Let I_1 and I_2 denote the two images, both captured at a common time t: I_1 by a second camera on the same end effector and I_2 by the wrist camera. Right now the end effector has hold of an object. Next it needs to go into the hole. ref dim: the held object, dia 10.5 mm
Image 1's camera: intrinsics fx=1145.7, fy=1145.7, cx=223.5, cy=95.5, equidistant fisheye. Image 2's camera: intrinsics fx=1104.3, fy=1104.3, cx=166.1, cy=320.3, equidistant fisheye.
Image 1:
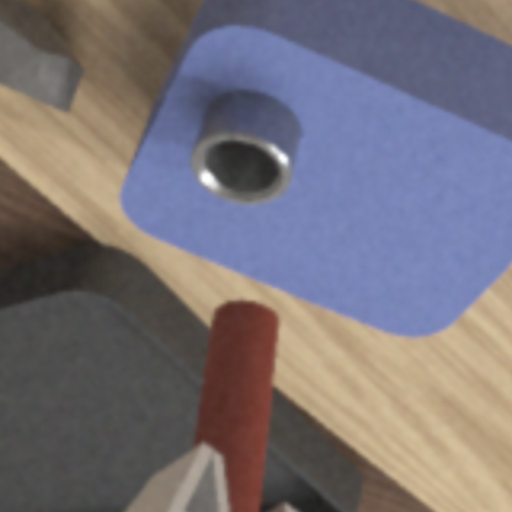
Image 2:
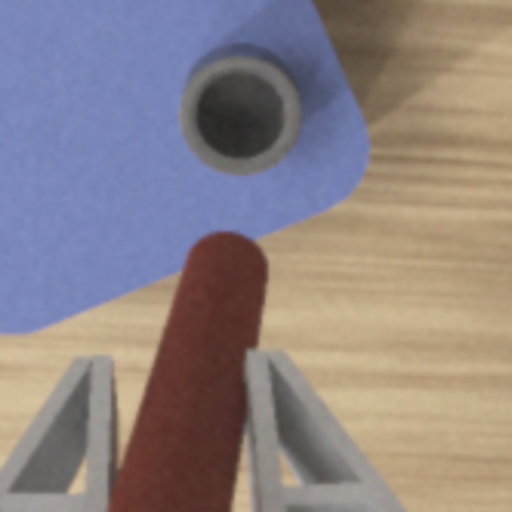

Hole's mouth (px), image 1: [239, 171]
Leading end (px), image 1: [246, 319]
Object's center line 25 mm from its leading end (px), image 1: [227, 461]
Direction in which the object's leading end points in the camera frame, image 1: [0.12, -0.70, 0.70]
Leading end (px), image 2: [226, 269]
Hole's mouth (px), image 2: [240, 117]
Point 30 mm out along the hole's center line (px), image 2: [242, 176]
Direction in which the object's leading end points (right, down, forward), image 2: [0.15, -0.46, 0.87]
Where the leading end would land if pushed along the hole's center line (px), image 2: [227, 181]
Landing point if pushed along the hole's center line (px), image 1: [287, 156]
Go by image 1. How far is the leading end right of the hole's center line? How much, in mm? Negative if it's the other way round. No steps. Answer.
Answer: 7.6
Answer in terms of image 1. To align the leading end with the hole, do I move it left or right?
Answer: Left
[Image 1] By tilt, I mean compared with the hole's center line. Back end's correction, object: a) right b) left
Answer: b
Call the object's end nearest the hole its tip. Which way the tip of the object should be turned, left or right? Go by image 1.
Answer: It should be turned to the right.
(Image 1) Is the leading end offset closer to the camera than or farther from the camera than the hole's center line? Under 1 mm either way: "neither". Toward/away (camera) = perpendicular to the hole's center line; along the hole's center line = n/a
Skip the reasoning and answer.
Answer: Closer
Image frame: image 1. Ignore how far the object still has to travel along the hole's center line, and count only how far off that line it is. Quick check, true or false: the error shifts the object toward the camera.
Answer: True
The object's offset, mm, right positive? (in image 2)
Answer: -2.1 mm
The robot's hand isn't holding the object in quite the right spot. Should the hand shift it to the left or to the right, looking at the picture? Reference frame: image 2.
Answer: It should shift it to the right.
